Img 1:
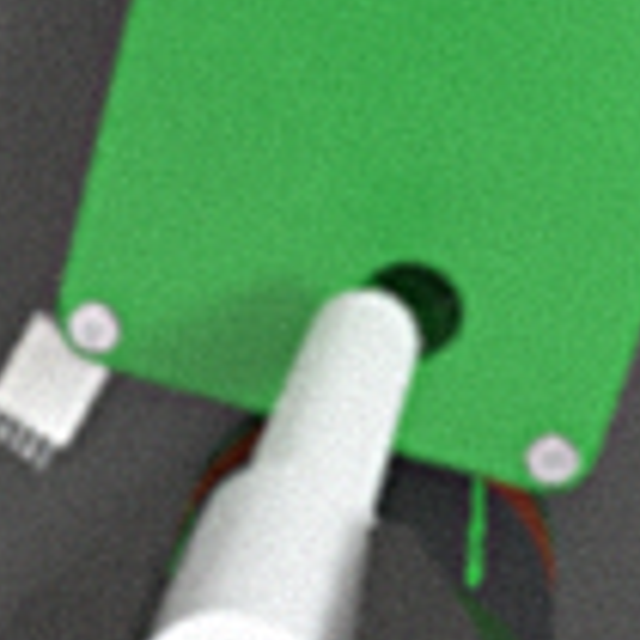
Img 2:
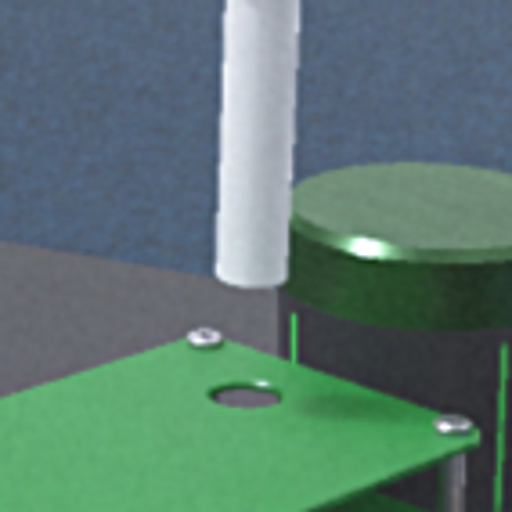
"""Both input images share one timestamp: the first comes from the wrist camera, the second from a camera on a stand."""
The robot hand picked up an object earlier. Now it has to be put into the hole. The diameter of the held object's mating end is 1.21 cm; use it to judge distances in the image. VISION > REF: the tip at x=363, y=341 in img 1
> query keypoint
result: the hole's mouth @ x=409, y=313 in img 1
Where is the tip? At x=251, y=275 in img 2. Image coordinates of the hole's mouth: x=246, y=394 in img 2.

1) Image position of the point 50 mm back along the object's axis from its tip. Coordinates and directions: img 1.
x=297, y=525
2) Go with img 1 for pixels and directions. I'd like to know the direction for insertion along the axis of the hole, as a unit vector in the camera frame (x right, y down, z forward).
[0.04, -0.45, 0.89]
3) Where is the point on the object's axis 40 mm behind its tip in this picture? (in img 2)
x=261, y=50
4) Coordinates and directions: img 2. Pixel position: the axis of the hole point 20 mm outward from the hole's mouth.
x=245, y=288
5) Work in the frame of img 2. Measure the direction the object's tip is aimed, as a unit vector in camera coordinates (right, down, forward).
[-0.12, 0.87, 0.48]
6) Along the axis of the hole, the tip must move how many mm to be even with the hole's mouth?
25 mm
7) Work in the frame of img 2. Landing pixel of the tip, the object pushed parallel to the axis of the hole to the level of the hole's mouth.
x=251, y=407
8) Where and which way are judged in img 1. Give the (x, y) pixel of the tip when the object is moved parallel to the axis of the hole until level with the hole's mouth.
x=378, y=273
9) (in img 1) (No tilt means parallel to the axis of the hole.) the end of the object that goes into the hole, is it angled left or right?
right
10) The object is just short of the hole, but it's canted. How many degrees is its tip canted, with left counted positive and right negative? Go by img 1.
-3°
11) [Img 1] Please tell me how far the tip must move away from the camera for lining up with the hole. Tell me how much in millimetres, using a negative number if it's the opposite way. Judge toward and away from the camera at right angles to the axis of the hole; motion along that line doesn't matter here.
4
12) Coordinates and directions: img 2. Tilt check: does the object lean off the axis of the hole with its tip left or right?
Left
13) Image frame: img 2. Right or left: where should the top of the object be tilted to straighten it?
left
